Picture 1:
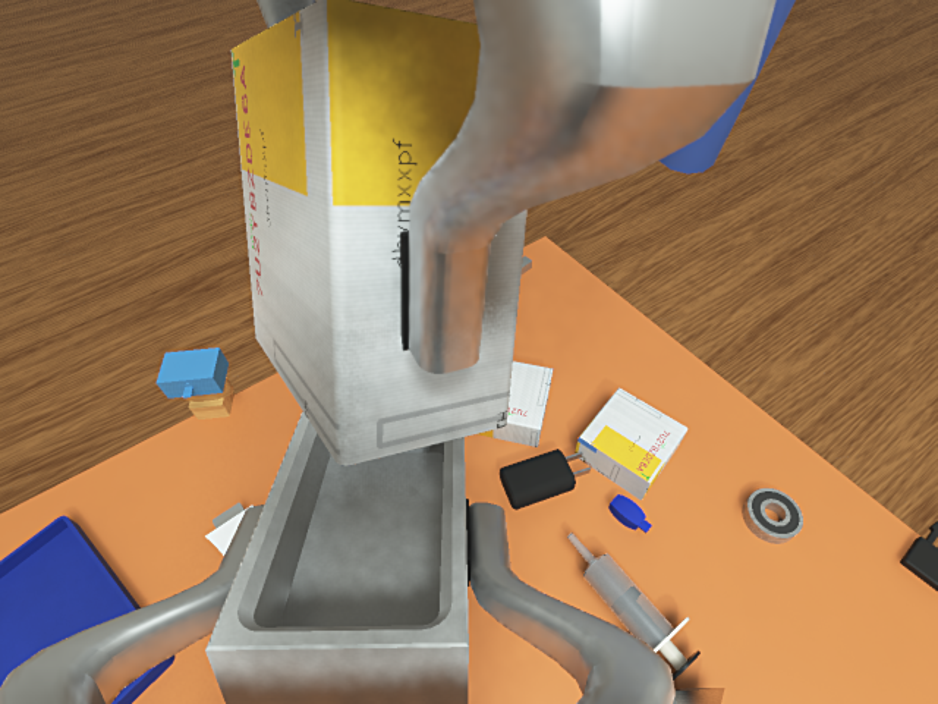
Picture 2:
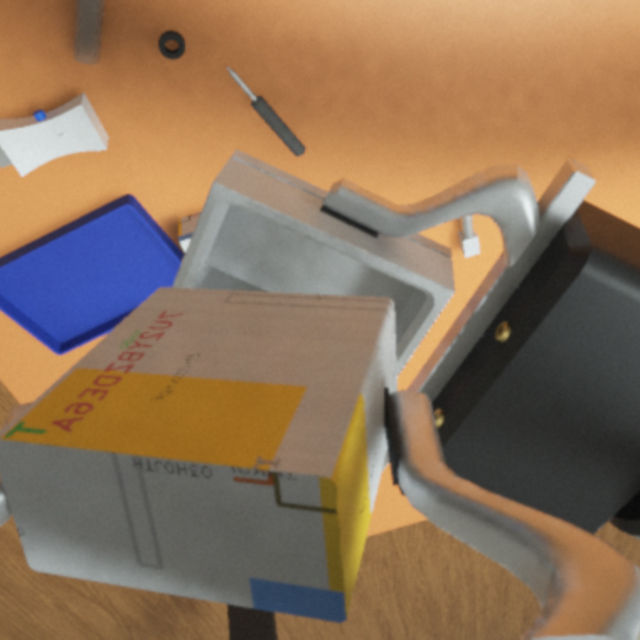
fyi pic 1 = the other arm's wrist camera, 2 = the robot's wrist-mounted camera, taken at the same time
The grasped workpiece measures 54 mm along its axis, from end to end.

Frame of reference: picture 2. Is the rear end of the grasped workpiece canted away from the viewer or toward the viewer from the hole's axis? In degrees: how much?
toward, 4°
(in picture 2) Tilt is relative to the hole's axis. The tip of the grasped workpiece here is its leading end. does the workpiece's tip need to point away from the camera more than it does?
no
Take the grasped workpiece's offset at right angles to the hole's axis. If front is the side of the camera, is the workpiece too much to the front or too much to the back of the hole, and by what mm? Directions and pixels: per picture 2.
Too much to the front, 1 mm.
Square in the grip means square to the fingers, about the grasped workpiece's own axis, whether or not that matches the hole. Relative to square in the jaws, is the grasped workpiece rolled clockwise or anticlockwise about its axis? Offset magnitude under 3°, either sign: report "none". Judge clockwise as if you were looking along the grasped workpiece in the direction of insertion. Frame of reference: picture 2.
anticlockwise
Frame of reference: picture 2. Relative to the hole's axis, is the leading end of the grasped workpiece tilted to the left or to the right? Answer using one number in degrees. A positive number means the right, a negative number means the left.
8
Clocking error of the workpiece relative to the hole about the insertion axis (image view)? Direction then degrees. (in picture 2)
CCW 29 deg
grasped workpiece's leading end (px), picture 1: (363, 374)
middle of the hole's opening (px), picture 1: (368, 486)
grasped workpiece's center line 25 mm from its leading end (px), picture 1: (362, 237)
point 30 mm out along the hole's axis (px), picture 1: (354, 357)
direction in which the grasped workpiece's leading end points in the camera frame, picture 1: [-0.06, 0.93, 0.36]
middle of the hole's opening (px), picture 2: (306, 295)
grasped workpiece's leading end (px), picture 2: (275, 346)
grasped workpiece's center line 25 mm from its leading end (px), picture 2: (234, 413)
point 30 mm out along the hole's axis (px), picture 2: (285, 370)
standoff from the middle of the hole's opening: 24 mm
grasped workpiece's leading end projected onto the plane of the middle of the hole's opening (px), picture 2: (294, 288)
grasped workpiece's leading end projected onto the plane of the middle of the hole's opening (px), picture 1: (373, 473)
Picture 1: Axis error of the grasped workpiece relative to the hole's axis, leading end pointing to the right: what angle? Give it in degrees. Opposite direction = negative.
-5
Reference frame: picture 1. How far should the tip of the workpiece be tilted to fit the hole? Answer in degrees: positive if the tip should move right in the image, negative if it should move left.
+5°
